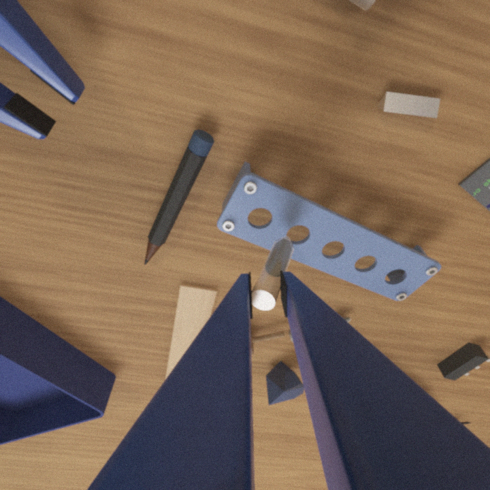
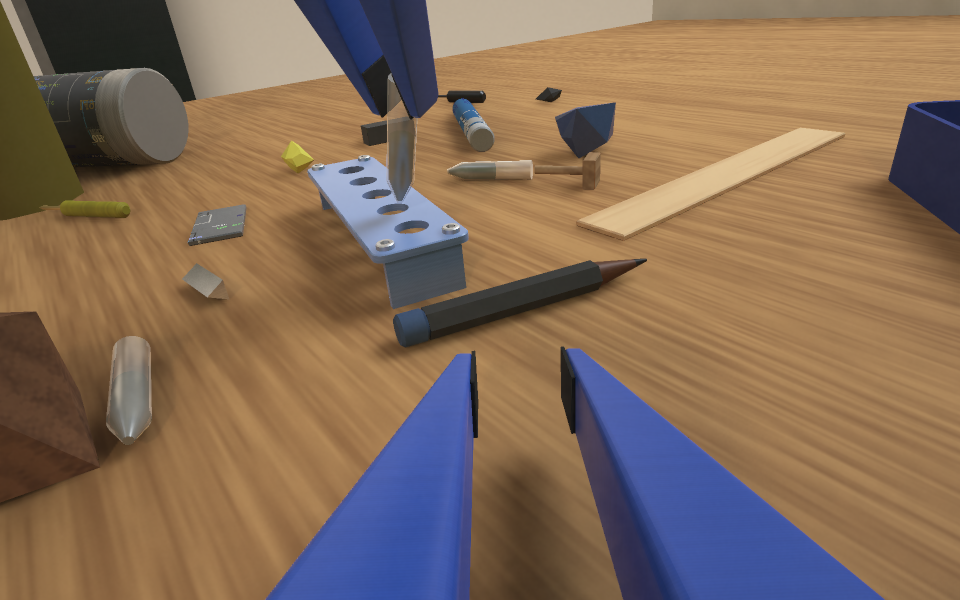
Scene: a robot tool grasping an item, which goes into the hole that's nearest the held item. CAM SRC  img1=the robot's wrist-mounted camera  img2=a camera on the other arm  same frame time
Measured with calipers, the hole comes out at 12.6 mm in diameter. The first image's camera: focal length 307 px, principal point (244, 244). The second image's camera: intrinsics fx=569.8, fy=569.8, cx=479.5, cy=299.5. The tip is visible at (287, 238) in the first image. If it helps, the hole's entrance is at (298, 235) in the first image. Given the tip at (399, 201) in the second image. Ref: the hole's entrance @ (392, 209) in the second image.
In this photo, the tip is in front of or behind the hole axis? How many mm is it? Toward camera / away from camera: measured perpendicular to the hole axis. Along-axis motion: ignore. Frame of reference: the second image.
In front, 6 mm
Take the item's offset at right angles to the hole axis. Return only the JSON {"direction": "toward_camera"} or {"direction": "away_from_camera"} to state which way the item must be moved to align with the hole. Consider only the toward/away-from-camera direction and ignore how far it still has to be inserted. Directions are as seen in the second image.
{"direction": "away_from_camera"}
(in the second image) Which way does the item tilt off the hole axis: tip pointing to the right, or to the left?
Left
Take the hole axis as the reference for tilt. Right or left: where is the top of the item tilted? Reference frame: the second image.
right
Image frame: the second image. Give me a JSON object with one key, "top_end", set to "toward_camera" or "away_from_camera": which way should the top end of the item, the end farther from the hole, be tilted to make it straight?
{"top_end": "away_from_camera"}
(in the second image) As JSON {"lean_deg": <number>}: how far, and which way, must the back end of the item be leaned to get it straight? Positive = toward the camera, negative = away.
{"lean_deg": -17}
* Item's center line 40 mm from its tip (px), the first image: (267, 287)
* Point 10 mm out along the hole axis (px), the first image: (301, 246)
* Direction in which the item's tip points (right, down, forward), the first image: [0.31, -0.52, 0.79]
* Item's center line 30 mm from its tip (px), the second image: (402, 128)
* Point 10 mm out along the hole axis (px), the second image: (388, 184)
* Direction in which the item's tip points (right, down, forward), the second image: [-0.13, 0.71, 0.69]
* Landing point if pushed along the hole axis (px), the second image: (401, 213)
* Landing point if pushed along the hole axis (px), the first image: (286, 232)
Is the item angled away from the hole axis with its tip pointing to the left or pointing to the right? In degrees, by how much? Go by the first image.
Right, 17°
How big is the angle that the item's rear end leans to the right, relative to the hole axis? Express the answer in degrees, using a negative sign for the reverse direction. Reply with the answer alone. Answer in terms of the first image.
-17
